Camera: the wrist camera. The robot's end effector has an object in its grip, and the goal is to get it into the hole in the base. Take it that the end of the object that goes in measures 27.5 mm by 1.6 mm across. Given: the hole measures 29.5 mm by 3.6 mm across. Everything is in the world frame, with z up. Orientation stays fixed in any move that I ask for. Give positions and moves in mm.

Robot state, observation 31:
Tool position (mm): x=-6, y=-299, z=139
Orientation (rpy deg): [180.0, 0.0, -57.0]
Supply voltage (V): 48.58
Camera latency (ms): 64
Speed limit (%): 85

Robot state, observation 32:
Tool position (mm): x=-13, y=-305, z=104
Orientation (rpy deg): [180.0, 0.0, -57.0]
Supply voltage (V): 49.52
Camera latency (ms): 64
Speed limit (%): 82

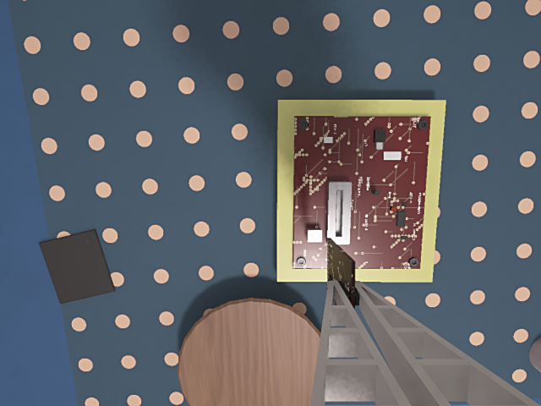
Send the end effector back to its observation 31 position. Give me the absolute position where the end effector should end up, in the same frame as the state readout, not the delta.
x=-6, y=-299, z=139
